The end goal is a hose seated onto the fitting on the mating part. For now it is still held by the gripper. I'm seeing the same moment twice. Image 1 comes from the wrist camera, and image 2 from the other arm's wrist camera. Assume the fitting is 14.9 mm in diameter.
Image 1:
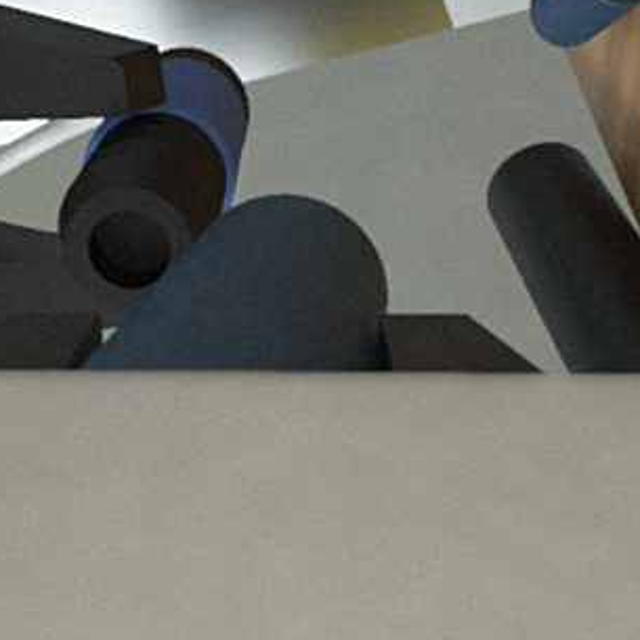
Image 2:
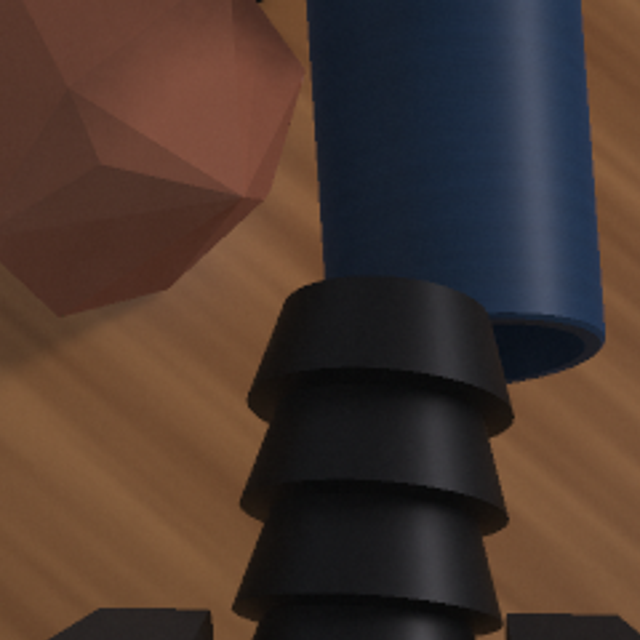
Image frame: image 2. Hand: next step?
Swing the hose's back end 7° right and 5° away from the camera, pivoting on its leading end. Shift the hose 5.0 mm left and 13.3 mm toward the camera. Then push it straight on.
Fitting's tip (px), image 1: [129, 250]
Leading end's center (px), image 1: [285, 295]
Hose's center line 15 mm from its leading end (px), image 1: [263, 343]
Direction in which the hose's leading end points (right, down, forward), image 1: [0.14, -0.31, 0.94]
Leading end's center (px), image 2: [467, 357]
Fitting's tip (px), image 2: [386, 316]
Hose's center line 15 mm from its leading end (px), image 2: [451, 131]
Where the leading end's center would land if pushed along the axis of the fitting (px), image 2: [465, 396]
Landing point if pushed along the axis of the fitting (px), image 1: [285, 284]
